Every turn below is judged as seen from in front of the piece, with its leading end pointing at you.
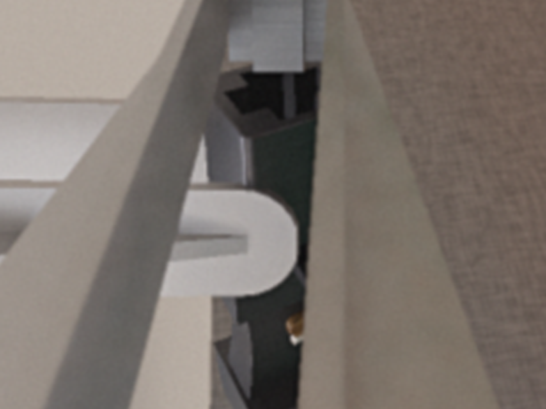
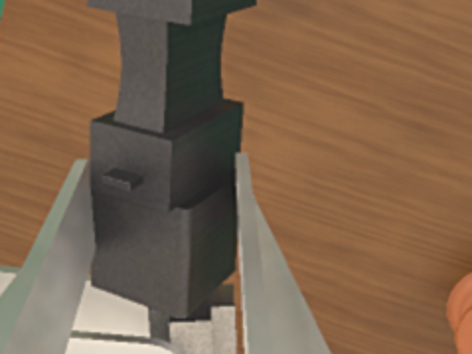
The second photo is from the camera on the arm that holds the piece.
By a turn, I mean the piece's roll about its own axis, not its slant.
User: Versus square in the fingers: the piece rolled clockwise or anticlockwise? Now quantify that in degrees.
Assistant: anticlockwise, 28.9 degrees
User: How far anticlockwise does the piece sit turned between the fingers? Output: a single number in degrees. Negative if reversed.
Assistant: 28.9
